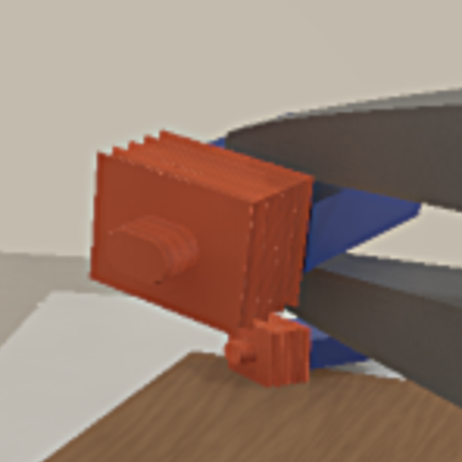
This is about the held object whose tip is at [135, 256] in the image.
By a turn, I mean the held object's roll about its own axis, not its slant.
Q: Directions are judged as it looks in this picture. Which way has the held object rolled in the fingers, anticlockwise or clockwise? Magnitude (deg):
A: 8.7 degrees clockwise
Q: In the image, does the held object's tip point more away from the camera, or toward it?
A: Toward
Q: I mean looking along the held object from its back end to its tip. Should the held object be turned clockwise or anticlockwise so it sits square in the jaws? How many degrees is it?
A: 8.7 degrees clockwise
